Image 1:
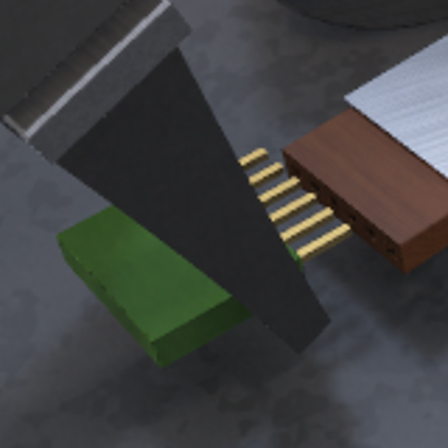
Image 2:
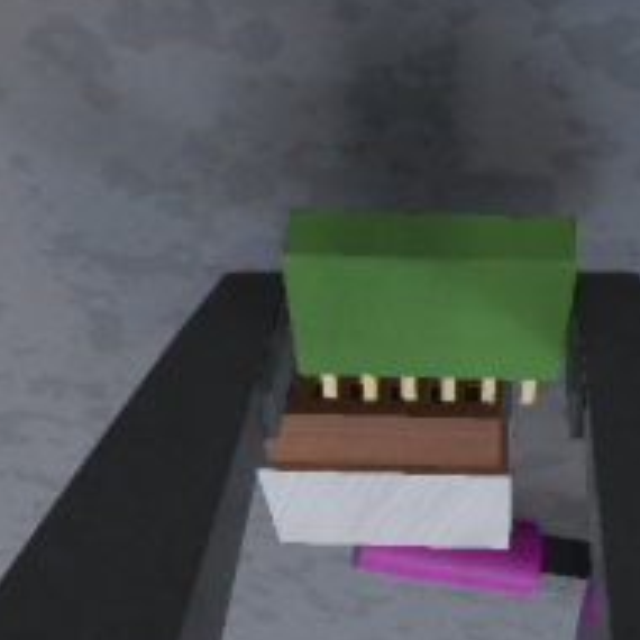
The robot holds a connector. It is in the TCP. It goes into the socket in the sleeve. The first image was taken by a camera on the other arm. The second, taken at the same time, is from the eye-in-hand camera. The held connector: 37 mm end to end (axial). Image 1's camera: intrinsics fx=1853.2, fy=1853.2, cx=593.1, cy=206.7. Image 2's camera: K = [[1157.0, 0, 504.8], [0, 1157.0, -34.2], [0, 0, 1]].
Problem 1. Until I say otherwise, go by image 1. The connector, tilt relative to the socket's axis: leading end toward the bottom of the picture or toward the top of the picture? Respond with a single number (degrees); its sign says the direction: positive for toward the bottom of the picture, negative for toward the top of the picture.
+2.8
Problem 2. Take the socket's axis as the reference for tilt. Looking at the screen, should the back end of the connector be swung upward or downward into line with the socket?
downward
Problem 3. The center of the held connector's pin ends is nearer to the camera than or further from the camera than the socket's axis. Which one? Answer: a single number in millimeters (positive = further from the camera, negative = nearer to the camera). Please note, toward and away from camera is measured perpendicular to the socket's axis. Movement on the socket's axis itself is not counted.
+3.7
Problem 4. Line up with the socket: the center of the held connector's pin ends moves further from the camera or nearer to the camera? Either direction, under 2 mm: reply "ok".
nearer
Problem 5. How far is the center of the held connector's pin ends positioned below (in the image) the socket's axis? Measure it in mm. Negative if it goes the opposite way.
-5.9
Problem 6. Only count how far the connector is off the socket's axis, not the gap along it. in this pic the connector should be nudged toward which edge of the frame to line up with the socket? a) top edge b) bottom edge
b
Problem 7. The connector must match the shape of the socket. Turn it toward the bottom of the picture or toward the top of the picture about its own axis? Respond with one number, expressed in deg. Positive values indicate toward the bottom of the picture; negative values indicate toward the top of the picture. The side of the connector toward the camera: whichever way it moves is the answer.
+1.5
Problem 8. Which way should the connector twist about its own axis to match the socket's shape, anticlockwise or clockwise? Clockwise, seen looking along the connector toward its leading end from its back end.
clockwise
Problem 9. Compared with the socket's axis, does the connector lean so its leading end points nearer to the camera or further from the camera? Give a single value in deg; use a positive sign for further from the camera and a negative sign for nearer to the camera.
-1.4
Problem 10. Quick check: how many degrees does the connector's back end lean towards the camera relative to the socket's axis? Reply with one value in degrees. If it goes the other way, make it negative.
-1.4
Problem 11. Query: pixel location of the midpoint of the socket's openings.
(342, 210)
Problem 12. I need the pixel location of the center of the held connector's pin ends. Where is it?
(306, 190)
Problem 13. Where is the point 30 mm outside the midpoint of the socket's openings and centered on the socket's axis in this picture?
(188, 307)
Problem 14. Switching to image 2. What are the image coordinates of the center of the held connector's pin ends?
(429, 394)
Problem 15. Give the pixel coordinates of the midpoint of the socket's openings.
(379, 391)
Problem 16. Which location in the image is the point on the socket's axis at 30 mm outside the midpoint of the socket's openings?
(359, 264)
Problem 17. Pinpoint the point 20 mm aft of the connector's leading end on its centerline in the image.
(430, 315)
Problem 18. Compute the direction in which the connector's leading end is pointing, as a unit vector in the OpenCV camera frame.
[-0.05, 0.72, 0.69]
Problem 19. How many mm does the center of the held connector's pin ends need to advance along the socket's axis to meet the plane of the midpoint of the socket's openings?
2.0 mm
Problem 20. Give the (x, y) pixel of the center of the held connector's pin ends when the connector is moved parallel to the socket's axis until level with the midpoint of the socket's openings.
(429, 402)
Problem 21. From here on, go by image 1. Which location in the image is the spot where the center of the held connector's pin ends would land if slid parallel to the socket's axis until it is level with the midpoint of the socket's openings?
(316, 184)
